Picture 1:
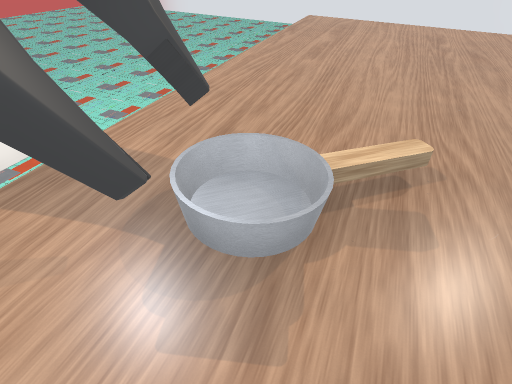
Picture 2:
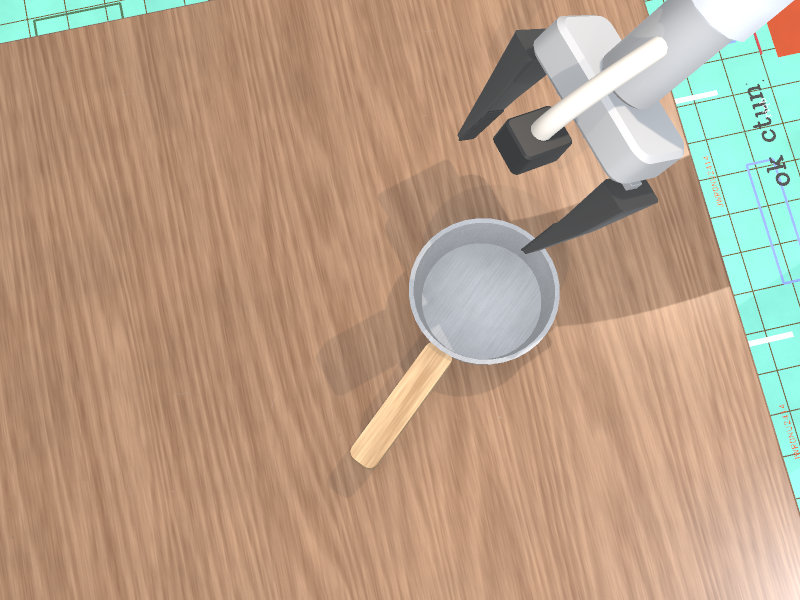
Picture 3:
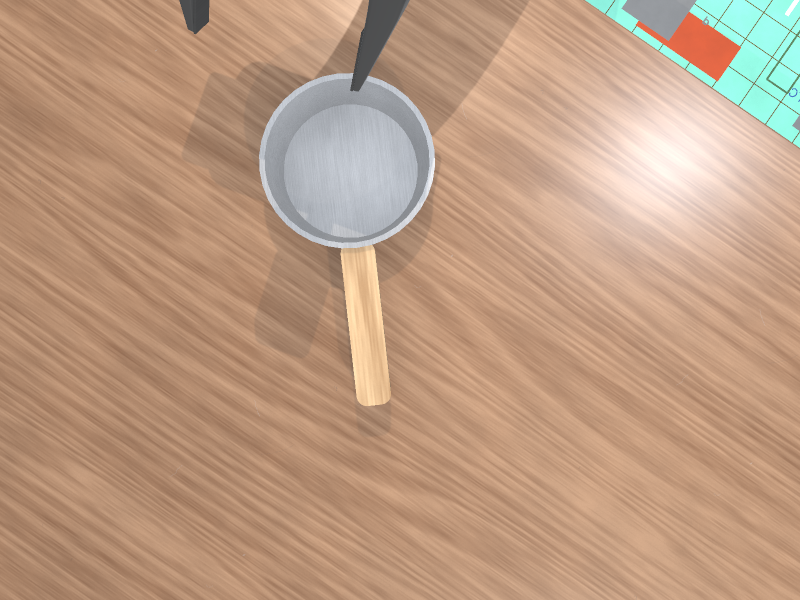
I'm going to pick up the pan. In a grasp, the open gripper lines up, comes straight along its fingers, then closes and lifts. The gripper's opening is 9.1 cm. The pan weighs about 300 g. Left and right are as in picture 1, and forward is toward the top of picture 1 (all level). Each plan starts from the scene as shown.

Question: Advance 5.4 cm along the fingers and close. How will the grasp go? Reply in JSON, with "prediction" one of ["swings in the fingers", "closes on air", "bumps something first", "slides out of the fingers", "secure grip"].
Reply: {"prediction": "closes on air"}

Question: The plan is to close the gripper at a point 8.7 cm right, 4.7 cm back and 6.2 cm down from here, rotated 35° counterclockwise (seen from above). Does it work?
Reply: No.

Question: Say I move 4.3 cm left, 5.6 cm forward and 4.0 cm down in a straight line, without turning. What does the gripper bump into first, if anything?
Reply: Nothing

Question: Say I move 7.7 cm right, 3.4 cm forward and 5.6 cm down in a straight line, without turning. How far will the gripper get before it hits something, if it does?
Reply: About 9.2 cm

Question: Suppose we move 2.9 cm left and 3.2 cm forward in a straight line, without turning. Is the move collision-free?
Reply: Yes.
